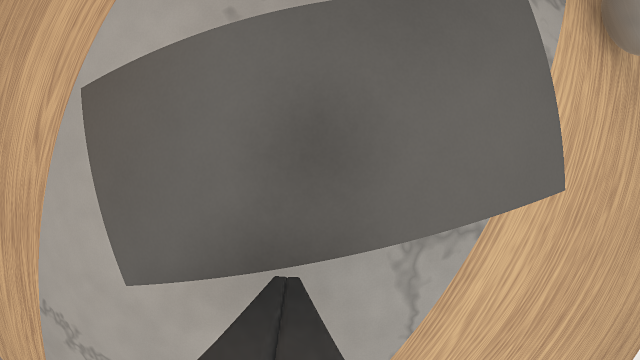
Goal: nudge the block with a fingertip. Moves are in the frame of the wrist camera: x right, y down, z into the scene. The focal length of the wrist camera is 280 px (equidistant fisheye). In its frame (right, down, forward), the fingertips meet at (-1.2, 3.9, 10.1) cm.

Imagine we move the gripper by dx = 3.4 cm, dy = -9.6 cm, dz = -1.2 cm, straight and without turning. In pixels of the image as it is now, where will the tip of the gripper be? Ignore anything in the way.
(378, 23)

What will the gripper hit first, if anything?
The block
